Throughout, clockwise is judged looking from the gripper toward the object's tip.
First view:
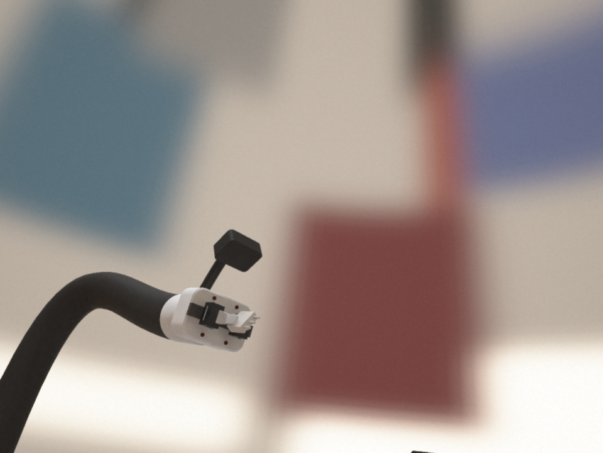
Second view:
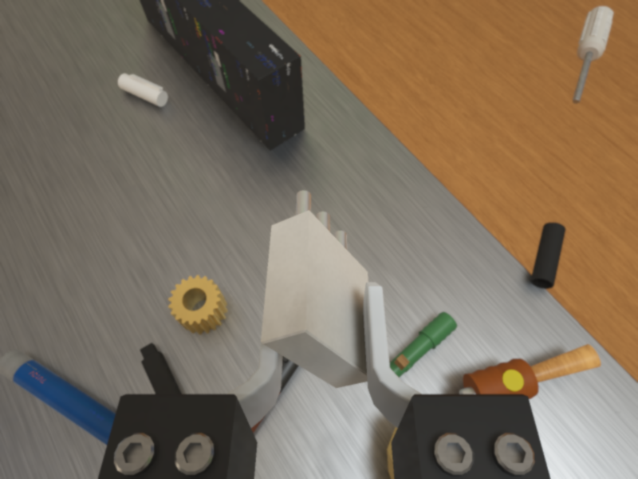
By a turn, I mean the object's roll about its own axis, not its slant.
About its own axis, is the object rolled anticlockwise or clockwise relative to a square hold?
anticlockwise
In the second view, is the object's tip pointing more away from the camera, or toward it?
away
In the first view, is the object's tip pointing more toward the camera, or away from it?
toward
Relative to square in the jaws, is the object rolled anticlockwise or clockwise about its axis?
anticlockwise
